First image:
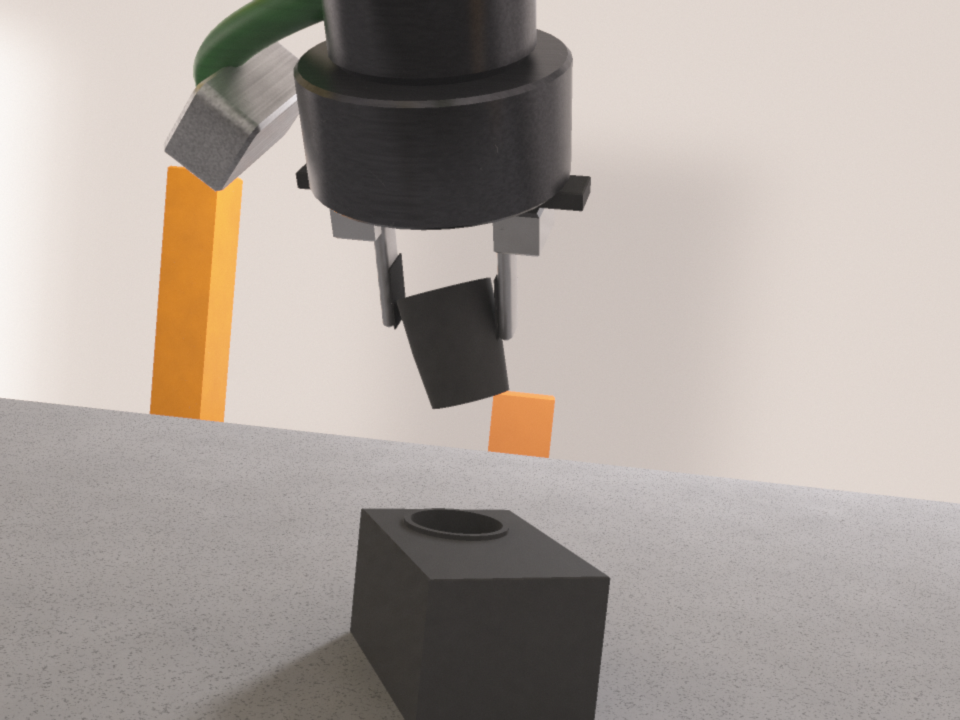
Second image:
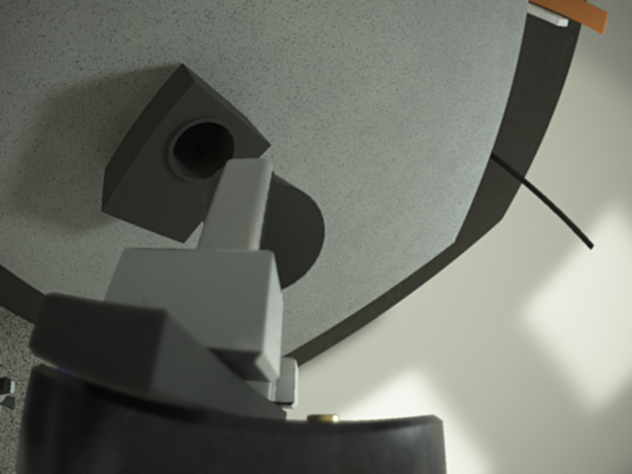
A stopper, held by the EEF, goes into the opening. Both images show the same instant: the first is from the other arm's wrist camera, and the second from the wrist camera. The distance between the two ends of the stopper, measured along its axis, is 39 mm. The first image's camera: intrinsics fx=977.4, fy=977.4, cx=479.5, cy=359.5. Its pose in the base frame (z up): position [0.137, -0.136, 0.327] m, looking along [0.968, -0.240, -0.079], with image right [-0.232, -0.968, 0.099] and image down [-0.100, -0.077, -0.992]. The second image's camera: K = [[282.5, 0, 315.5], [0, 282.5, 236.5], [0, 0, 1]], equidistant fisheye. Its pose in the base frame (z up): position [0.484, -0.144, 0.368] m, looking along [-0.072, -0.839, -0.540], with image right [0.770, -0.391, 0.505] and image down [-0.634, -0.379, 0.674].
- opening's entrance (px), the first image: [456, 521]
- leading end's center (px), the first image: [470, 399]
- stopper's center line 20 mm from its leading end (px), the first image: [456, 342]
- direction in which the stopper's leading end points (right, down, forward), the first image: [0.24, 0.97, 0.04]
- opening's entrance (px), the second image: [204, 152]
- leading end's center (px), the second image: [239, 197]
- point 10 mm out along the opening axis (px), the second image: [208, 161]
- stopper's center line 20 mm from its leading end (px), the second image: [251, 217]
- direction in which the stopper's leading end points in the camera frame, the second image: [-0.44, -0.44, 0.78]
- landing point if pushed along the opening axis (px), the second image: [212, 148]
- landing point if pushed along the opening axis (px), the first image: [458, 518]

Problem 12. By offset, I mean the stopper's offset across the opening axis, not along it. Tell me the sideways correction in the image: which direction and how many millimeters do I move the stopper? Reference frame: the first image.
Left, 0.7 mm

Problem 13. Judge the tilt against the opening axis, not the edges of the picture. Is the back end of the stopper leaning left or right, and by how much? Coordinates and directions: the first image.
Left, 19.6°

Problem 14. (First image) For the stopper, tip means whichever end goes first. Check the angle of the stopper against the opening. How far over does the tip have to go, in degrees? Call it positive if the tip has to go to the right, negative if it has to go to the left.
-19.6°

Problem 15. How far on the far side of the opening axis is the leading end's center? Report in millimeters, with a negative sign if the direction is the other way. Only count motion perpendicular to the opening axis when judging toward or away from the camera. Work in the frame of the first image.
4.5

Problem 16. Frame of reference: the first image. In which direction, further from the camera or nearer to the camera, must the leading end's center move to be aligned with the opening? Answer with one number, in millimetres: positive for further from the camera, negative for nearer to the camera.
-4.5

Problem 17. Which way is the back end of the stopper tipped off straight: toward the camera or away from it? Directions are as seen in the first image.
The back end is tipped away from the camera.

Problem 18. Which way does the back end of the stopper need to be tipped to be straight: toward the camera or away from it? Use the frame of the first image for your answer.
The back end needs to be tipped toward the camera.

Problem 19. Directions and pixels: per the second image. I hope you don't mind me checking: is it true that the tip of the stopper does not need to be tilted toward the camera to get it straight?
No

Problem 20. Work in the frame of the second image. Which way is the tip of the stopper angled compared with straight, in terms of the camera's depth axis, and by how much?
Away from the camera, 19.7°
